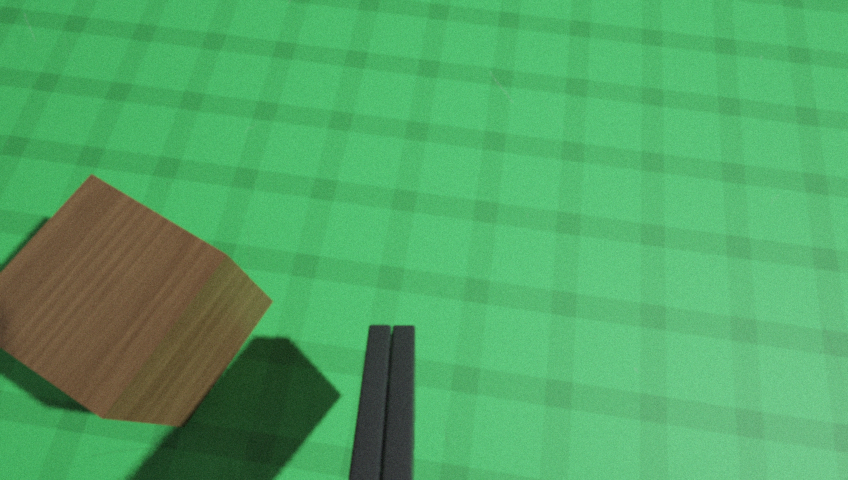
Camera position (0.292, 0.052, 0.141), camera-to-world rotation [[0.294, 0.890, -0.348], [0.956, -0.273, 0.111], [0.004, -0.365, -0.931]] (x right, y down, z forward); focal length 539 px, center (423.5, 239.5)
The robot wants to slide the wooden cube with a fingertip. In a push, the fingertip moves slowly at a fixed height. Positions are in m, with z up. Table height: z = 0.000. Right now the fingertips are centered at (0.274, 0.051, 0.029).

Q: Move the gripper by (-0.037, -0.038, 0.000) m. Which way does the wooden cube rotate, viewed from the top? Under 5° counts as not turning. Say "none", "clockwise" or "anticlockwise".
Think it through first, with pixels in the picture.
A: The push goes from (393, 363) to (183, 251).
In the picture, it goes mostly left.
The center of mass is at (141, 308). Projected to the push's height, it's at (118, 296).
The push's line passes above the center of mass.
Pushing left, above the center of mass, turns it counterclockwise.
Answer: anticlockwise
